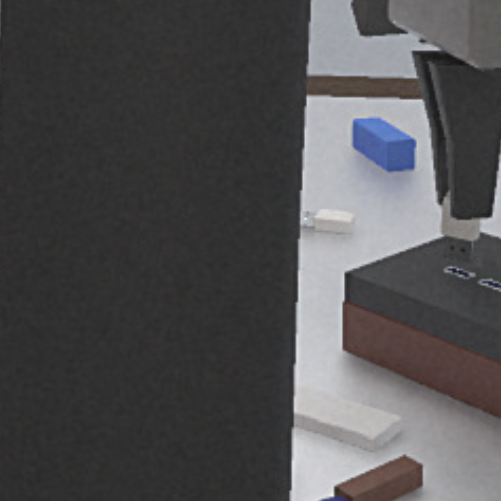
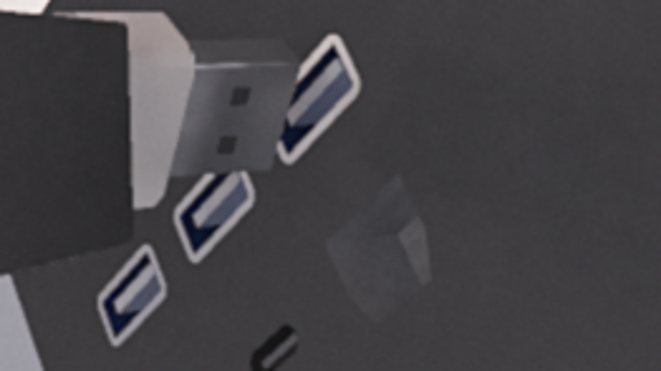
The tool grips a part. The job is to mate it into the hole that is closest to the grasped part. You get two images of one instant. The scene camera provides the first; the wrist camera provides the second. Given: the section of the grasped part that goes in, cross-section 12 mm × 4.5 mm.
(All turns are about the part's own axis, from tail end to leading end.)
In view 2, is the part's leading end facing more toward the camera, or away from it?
Away
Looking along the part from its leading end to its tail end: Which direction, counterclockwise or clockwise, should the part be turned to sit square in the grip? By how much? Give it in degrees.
Clockwise, 32 degrees
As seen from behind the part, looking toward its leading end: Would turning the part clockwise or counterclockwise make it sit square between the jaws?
Counterclockwise
